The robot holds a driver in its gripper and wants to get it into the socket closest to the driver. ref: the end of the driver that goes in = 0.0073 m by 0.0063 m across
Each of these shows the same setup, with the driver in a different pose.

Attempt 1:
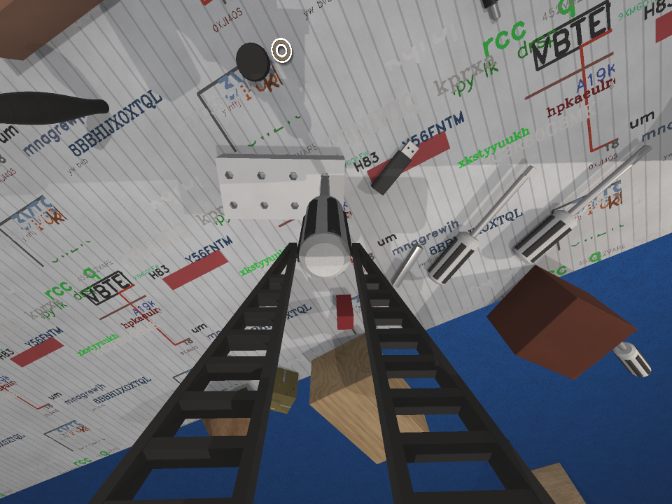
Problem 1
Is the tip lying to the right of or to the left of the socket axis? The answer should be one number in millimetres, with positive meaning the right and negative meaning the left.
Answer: 0

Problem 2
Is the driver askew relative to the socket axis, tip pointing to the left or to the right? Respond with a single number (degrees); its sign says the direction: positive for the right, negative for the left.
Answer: 0.0

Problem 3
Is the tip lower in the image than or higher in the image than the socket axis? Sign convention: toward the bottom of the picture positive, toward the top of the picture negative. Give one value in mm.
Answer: 0

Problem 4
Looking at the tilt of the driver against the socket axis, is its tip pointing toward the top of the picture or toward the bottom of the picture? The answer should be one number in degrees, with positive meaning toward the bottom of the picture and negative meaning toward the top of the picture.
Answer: 0.0

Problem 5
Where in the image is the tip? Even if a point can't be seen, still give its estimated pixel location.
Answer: (325, 179)

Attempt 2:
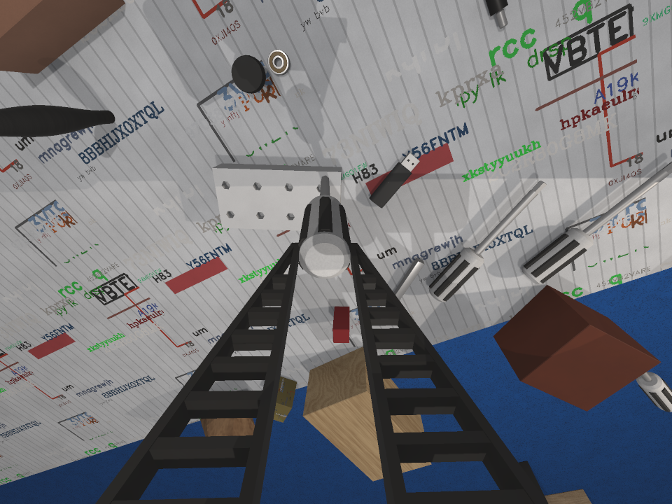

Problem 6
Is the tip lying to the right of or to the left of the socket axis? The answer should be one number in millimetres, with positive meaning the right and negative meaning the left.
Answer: 4

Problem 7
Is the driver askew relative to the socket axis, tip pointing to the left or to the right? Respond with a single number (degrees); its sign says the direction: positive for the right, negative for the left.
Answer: -4.5

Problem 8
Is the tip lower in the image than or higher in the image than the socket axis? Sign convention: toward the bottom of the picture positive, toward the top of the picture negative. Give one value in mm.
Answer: -8

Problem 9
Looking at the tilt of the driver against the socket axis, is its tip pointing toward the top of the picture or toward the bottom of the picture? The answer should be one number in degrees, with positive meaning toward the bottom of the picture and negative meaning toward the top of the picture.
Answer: -0.4

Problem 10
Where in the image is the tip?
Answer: (325, 179)

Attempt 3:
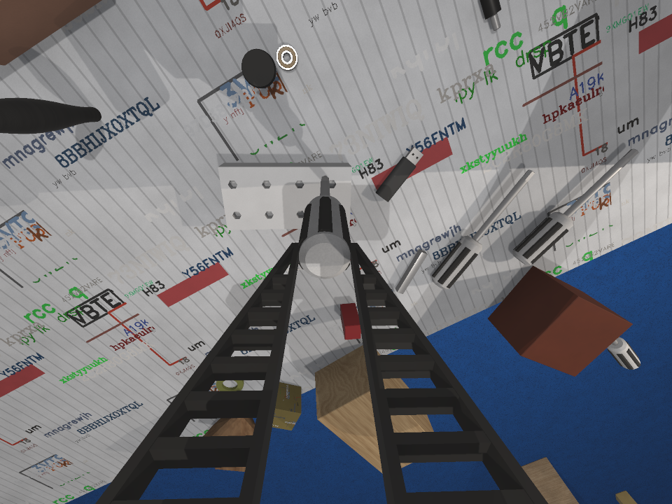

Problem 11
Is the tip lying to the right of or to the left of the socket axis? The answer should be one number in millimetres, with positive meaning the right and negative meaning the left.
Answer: -6

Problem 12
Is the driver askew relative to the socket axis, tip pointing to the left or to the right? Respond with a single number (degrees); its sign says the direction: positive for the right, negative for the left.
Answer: 4.2

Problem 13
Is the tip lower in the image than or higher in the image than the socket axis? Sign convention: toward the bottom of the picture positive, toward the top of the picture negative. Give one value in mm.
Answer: -5

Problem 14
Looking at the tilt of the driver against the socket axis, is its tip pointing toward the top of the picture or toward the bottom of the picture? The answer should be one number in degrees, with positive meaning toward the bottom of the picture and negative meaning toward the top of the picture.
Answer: -1.5

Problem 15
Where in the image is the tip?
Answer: (325, 179)

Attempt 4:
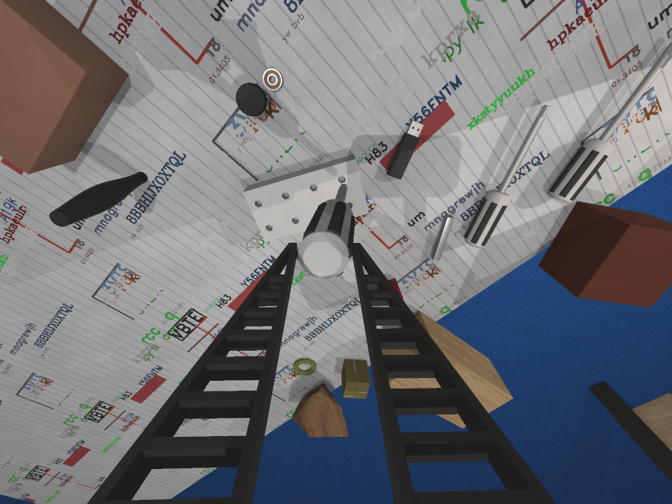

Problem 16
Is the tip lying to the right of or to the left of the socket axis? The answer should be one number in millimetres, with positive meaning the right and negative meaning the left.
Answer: 0

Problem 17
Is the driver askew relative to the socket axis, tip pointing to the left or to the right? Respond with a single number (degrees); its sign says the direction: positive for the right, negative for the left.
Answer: 6.1

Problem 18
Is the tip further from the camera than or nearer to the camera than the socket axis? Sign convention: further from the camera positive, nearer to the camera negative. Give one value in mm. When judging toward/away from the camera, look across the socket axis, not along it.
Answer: 0

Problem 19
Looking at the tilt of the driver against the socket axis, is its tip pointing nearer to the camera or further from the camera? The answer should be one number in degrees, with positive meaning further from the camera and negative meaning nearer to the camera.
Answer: 6.5

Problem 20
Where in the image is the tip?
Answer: (343, 187)

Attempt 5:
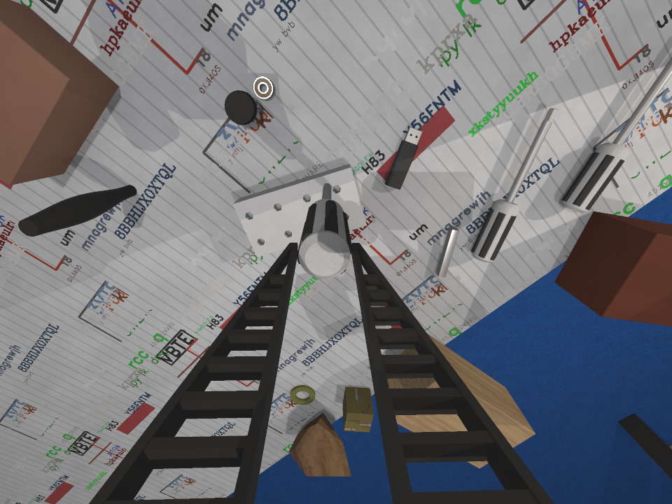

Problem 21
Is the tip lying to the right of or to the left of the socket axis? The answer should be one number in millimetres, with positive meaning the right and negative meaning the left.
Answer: -8

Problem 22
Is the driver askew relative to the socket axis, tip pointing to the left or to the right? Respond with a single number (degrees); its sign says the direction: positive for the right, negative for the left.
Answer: -0.1

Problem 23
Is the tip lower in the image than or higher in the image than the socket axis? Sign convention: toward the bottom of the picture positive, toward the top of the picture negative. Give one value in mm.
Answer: -3

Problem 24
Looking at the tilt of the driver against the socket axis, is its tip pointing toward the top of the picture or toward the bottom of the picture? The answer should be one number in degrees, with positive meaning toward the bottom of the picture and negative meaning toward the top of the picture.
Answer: 0.0

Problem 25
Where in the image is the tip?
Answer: (327, 186)

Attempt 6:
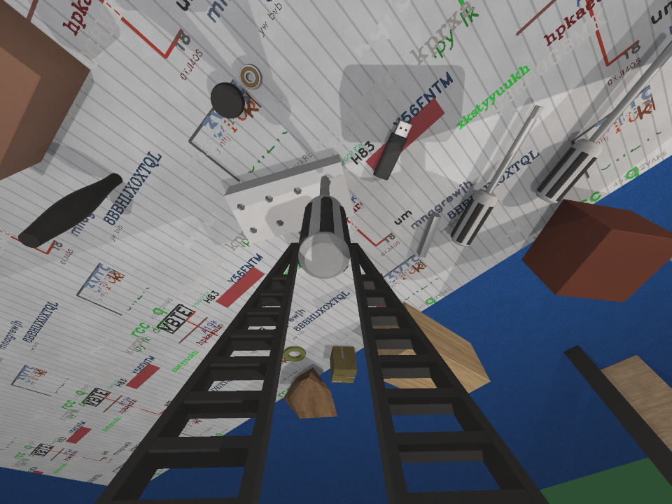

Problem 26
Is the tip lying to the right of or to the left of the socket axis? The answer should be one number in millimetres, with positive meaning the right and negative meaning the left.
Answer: -1

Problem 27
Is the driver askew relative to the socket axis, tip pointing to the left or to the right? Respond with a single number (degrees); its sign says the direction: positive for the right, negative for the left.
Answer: 1.4

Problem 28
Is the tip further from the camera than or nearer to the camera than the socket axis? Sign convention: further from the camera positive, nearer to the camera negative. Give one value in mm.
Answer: -9

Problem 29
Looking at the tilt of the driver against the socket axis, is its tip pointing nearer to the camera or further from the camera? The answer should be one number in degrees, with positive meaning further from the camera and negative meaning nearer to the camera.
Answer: 8.6

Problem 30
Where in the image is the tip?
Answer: (324, 179)

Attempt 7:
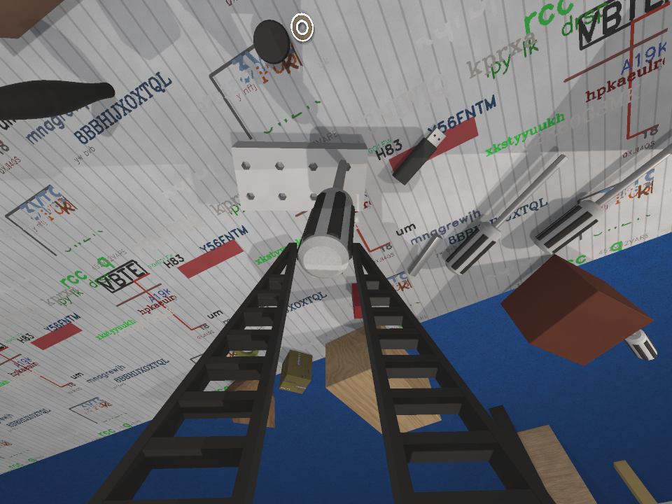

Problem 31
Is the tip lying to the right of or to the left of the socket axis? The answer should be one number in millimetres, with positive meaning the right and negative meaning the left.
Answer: -2

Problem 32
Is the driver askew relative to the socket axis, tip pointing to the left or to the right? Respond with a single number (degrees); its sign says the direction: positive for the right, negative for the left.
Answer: 6.3

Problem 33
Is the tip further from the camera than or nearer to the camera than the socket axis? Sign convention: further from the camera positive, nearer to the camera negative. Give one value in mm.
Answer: -4

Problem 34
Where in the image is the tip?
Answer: (343, 163)

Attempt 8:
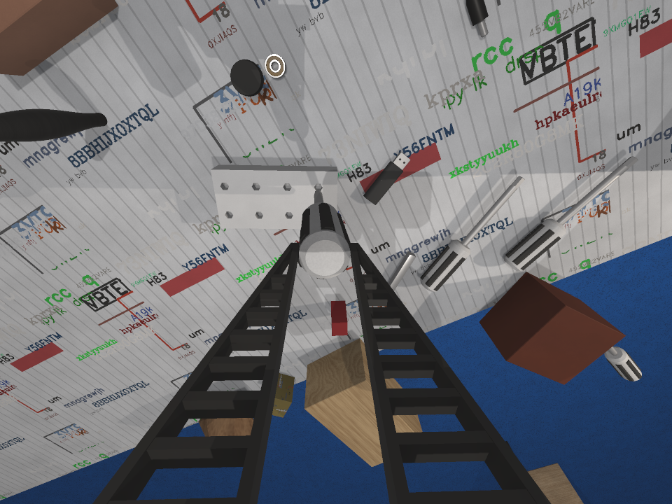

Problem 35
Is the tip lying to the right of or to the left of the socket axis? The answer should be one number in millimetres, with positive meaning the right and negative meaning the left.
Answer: 0

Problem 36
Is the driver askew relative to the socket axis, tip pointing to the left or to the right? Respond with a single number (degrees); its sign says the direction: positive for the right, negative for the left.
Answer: -2.0

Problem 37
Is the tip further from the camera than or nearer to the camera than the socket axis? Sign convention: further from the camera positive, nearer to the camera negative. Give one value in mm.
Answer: 2

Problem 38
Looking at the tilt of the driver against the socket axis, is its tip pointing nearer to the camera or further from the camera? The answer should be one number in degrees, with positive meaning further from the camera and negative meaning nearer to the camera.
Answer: 5.7

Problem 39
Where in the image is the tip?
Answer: (318, 193)
